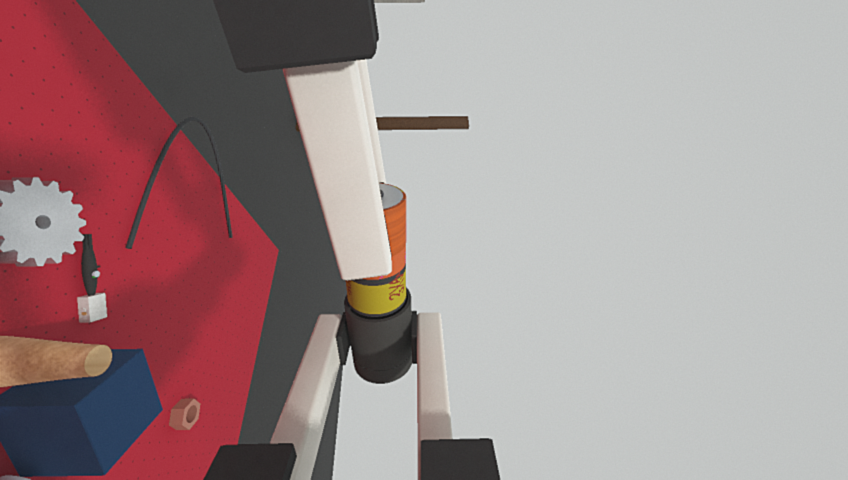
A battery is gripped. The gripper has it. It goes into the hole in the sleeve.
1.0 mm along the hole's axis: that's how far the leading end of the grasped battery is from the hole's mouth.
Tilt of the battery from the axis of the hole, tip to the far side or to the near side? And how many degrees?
Far side, 2 deg
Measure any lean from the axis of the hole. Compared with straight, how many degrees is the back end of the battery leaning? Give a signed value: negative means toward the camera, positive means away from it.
-2°
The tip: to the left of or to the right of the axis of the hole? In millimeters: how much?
0 mm
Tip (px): (377, 296)
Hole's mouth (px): (378, 298)
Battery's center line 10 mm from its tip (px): (376, 279)
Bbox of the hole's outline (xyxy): [347, 280, 407, 319]
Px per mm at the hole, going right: 2.2
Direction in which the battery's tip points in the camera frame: [-0.03, 0.84, 0.53]
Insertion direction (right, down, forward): [0.00, 0.86, 0.51]
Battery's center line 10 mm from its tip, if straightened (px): (375, 278)
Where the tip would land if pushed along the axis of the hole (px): (377, 298)
